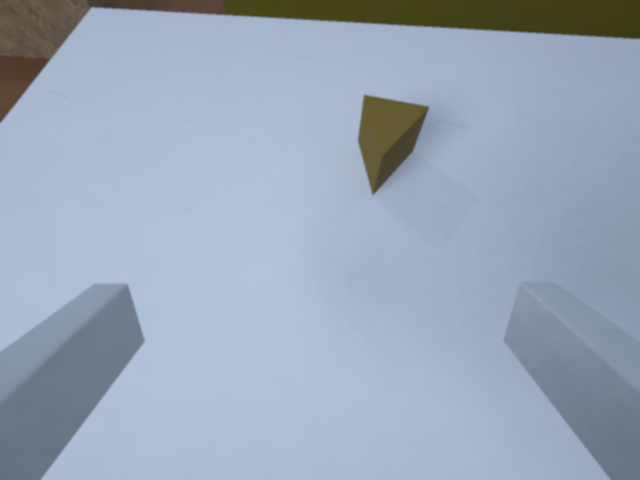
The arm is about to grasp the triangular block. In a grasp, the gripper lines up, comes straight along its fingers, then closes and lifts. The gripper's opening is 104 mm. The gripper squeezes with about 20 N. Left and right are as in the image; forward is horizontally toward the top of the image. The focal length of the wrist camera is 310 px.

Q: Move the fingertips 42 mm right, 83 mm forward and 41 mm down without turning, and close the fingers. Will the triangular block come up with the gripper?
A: No.

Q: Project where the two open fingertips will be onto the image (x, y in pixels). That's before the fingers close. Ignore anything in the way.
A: (302, 171) and (505, 169)

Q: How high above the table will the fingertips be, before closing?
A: 36 mm

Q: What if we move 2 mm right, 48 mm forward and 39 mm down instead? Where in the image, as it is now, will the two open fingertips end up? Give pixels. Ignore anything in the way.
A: (215, 230) and (441, 229)

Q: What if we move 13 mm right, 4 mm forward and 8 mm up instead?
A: (173, 292) and (574, 291)

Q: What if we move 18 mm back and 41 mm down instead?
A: (183, 386) and (464, 386)
